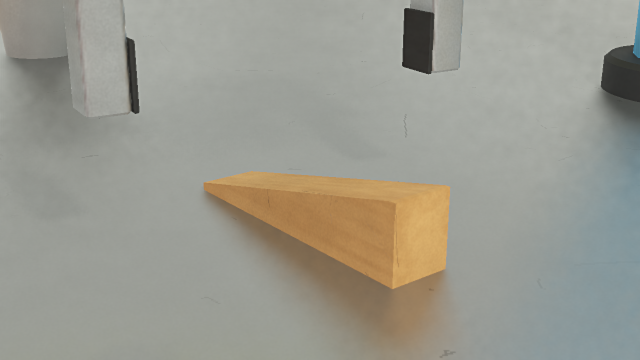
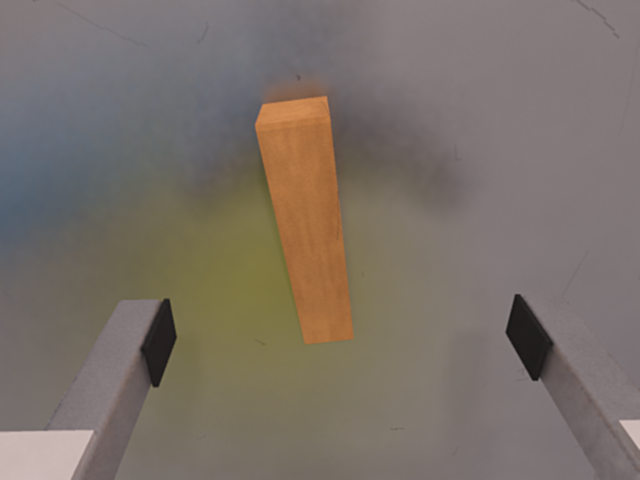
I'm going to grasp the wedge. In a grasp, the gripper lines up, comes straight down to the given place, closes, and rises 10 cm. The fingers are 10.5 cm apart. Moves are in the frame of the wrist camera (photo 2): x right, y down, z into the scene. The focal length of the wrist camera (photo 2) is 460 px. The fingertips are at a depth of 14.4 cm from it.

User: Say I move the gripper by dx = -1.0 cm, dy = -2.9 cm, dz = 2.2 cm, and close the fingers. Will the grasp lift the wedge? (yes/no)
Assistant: yes

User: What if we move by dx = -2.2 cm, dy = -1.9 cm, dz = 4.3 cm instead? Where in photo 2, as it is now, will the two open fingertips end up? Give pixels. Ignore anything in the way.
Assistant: [152, 252] and [411, 250]

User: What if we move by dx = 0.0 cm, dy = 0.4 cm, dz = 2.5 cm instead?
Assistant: [195, 317] and [481, 313]

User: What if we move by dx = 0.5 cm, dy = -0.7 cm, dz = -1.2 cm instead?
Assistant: [177, 298] and [542, 293]

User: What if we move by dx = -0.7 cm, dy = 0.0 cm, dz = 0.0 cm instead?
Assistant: [150, 317] and [486, 313]

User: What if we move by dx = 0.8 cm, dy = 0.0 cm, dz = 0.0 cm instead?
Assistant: [200, 318] and [536, 313]

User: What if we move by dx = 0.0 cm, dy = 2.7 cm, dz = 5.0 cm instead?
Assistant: [211, 362] and [460, 359]
